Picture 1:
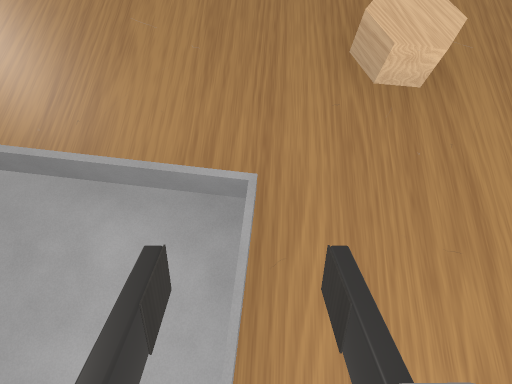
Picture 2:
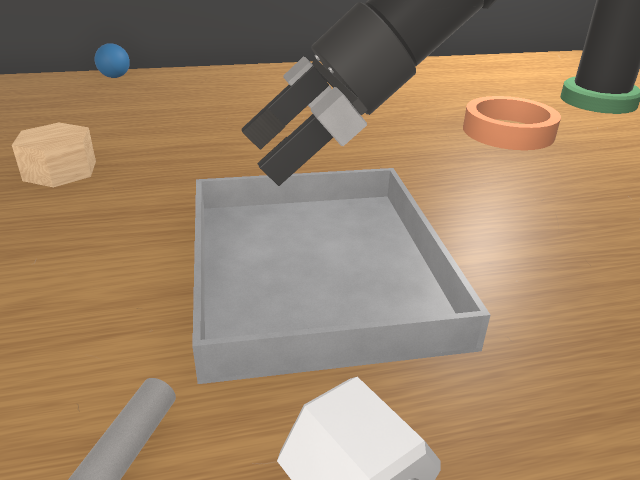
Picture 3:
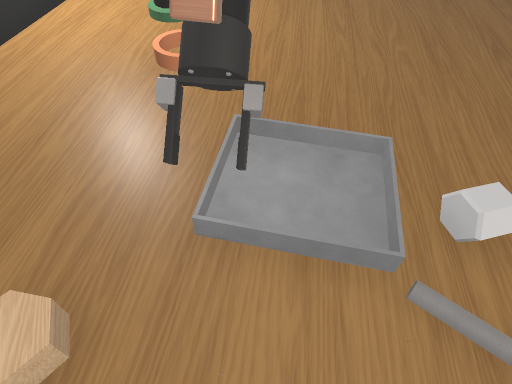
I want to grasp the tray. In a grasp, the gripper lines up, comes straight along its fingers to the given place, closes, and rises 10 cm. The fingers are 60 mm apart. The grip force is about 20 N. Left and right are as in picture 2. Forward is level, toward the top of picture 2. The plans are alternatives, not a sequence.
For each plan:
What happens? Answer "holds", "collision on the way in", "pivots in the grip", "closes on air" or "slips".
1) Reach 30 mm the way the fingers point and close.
holds
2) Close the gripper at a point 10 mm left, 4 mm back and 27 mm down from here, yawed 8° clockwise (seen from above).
holds
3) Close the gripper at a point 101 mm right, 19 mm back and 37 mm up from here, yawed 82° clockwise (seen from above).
closes on air
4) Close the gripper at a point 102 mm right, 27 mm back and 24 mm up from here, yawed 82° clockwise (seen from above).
closes on air
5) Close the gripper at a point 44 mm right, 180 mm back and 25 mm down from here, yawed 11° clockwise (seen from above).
holds
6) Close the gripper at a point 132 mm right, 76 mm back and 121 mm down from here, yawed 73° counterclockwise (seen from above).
collision on the way in
